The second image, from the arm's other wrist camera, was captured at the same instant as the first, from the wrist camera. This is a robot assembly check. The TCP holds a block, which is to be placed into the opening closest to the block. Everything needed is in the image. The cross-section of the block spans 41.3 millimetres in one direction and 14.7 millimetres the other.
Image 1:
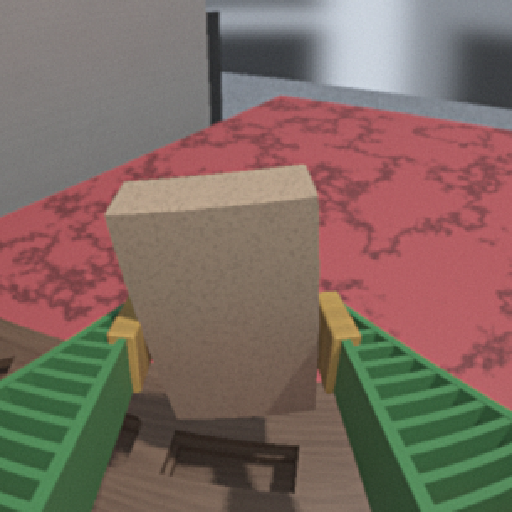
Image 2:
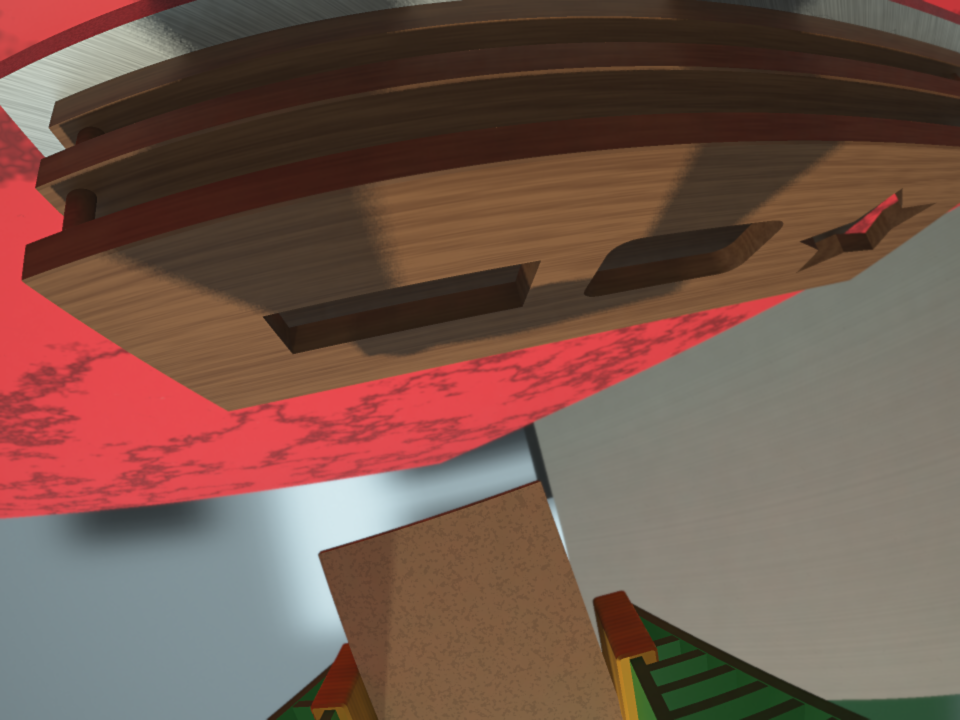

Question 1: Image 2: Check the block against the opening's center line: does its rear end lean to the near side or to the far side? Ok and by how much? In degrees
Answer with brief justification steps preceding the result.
Leading end at (431, 516)
30 mm back along its center line: (485, 665)
If it were straight, that would be at (470, 669)
The difference has a component of 0.0 px to the near side
At about 1.44 px/mm, that's 0.0 / 1.44 = 0.0 mm
Its rear end leans asin(0.0 / 30) = 0° that way
So: 0°

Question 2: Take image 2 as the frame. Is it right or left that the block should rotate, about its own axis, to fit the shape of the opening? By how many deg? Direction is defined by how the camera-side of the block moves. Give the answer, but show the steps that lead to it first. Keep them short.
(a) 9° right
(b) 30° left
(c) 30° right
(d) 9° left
Across its leading end, its midline runs from (332, 547) to (535, 480)
Matched to the opening, that would run from (328, 548) to (533, 481)
So it's rolled about 9° left
So: a

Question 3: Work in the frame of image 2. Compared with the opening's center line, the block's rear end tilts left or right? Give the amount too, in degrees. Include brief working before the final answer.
Leading end at (431, 516)
30 mm back along its center line: (485, 665)
If it were straight, that would be at (470, 669)
The difference has a component of 15.9 px right
At about 5.43 px/mm, that's 15.9 / 5.43 = 2.9 mm
Its rear end leans asin(2.9 / 30) = 6° that way, so its leading end points left
So: right, 6°

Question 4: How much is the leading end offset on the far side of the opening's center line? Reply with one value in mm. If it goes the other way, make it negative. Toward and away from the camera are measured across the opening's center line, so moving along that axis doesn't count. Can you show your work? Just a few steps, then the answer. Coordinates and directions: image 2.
Image 2: leading end at (431, 516), opening at (405, 310)
Image 1: leading end at (245, 399), opening at (231, 462)
Let g be the gap along the axis, d the offset away from image 2's camera, and s the offset to the right in image 2
s ≈ -3.5 mm
In image 2 it looks 37.5 mm out along the axis: 0.93 g + 0.37 d + 0.01 s = 37.5
In image 1 it looks 21.2 mm out along the axis: 0.38 g + 0.91 d + 0.18 s = 21.2
Solving: g = 37.0 mm, d = 8.6 mm
So: 8.6

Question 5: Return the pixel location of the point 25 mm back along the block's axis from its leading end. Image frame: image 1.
(237, 352)

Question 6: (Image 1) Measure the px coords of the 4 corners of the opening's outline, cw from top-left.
(174, 429), (299, 445), (295, 493), (159, 474)

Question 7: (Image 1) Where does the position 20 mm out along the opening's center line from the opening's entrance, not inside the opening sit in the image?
(230, 441)

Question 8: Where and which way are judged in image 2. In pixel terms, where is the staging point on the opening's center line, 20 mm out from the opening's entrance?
(428, 415)

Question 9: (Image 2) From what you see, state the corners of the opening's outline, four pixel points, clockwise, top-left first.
(262, 316), (541, 260), (522, 306), (292, 354)

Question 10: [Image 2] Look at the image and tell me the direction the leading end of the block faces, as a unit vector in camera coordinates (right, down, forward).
[-0.33, -0.91, 0.24]

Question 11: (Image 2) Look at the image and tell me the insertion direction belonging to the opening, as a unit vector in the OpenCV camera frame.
[-0.24, -0.94, 0.26]

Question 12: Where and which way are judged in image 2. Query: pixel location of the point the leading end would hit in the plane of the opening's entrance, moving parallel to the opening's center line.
(390, 329)

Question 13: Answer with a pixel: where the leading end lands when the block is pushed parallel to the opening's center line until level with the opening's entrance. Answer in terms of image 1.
(244, 445)

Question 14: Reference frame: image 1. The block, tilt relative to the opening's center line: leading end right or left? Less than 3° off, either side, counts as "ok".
right

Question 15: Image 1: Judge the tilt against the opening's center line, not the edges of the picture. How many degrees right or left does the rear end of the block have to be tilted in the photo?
6° right.
